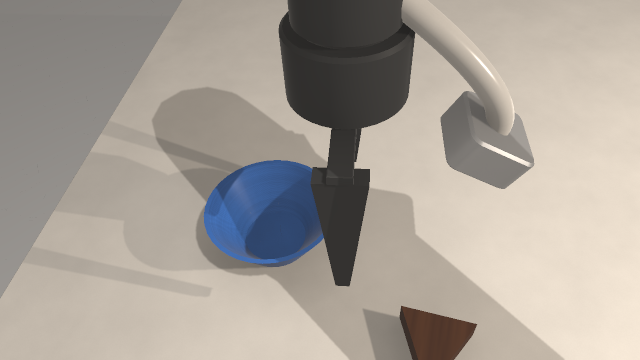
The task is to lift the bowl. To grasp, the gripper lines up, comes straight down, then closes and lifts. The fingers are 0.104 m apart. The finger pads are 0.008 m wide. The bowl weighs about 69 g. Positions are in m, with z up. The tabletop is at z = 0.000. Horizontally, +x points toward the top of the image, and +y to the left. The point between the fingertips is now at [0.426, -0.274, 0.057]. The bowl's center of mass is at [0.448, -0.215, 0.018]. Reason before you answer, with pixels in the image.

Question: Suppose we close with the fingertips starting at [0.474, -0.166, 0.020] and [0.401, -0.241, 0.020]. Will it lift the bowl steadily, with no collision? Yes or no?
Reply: Open fingertips: [217, 200] and [303, 273]
Their height above the table: 0.020 m
Way in: clear.
The fingers overlap it by 0.021 m from their tips.
Width at the pads: 0.098 m
Once gripped, the pads press on it about 15° from head-on.
Weight: about 69 g
Center of mass: [273, 224], 0.016 m horizontally from the middle of where it's gripped
The pads can hold that.
Answer: Yes
